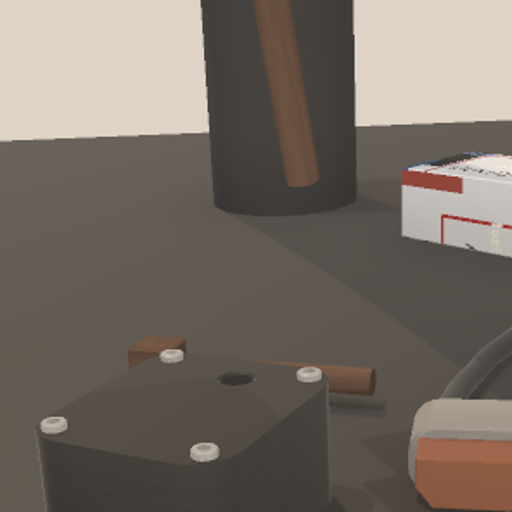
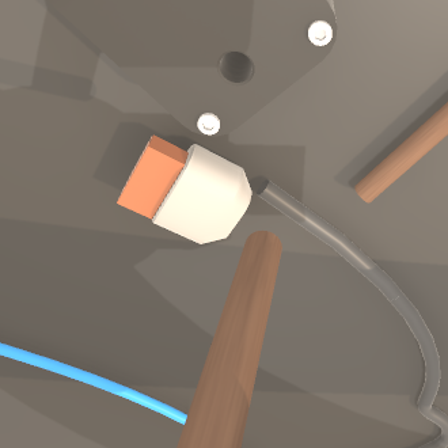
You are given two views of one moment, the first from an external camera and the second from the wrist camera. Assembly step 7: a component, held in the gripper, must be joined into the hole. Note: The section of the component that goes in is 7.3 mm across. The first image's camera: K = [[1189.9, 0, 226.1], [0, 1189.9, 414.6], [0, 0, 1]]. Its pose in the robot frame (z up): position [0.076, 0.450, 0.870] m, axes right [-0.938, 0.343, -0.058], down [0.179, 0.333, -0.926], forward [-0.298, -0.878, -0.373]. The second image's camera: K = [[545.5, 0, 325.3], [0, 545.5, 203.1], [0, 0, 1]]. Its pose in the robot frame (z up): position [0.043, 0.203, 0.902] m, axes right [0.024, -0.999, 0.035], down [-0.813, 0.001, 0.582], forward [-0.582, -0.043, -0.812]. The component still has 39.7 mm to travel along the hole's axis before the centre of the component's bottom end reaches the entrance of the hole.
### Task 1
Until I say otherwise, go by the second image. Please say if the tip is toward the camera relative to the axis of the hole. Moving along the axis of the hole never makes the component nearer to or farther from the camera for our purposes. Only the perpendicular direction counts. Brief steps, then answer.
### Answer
The second image: tip at (263, 246), hole at (235, 68)
The first image: tip at (303, 180), hole at (236, 378)
Let g be the gap along the axis, d the offset away from the second image's camera, and s the offset to the right in the second image
s ≈ 11.7 mm
In the second image it looks 31.5 mm out along the axis: 0.39 g + 0.92 d - 0.11 s = 31.5
In the first image it looks 42.2 mm out along the axis: 0.94 g + 0.05 d + 0.34 s = 42.2
Solving: g = 39.7 mm, d = 18.8 mm
=> no
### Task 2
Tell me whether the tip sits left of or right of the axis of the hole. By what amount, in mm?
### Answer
right, 11.7 mm
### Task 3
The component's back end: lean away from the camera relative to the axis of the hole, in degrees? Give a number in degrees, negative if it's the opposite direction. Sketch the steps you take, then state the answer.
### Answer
If it were straight, the component would be seen about 40° from end-on
It's seen about 31° from end-on
Its back end leans 40 - 31 = 9° toward the camera, so its tip points away from the camera
=> -9
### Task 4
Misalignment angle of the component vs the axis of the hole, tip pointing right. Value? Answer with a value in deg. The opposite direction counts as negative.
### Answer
+6
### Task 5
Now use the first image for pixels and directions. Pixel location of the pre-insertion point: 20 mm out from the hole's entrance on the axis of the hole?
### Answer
(231, 290)
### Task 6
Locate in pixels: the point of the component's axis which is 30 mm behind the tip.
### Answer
(278, 43)
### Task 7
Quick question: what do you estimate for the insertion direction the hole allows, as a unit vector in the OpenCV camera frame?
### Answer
[0.06, 0.93, 0.37]
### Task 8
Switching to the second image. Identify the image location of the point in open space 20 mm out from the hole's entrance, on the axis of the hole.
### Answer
(226, 105)
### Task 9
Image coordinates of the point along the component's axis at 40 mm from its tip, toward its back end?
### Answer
(222, 399)
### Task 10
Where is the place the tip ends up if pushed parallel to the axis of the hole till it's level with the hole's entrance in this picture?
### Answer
(272, 146)
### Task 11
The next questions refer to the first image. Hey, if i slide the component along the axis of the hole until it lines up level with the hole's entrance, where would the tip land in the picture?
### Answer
(309, 352)
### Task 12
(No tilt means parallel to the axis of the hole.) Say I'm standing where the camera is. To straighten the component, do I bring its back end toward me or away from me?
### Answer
Away
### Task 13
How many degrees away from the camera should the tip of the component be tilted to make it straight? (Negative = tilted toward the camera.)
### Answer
-8°
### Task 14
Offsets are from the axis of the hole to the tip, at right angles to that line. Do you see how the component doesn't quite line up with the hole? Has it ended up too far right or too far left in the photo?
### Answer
It's ended up too far right.
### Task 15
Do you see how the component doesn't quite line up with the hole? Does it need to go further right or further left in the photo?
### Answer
It needs to go further left.
